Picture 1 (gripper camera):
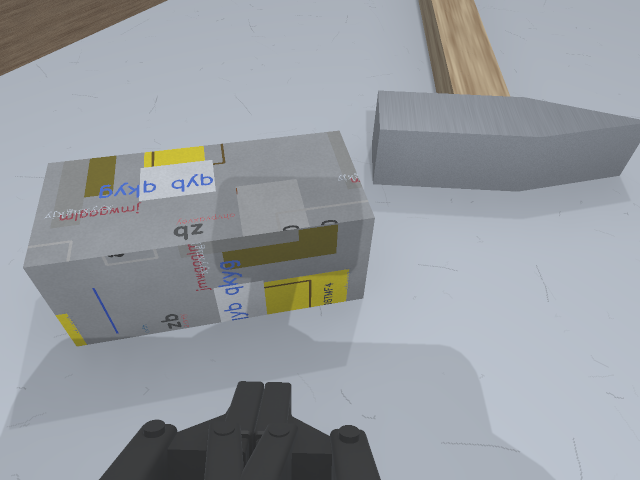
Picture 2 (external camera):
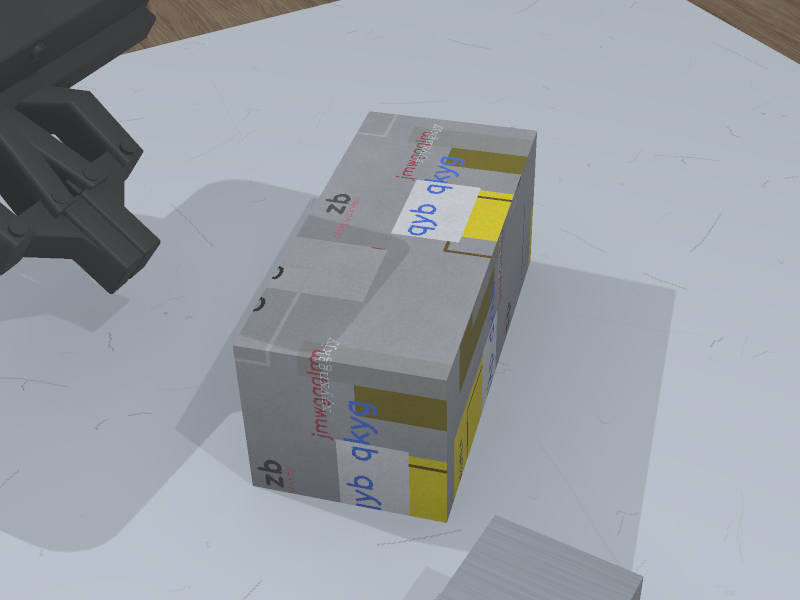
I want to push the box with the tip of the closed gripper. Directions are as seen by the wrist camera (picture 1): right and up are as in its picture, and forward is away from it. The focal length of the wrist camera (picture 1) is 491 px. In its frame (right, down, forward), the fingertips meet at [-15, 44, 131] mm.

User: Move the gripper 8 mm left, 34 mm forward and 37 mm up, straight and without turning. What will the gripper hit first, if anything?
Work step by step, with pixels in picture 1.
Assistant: Path of the gripper's tip: [264, 404] to [252, 259]
Height above the table: 25 mm to 25 mm
After 40 mm, a finger hits the box at [234, 265].
Answer: The box

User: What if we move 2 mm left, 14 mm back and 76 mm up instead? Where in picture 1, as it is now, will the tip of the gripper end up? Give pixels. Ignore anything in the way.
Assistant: [251, 103]

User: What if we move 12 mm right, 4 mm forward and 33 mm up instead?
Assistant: [308, 278]
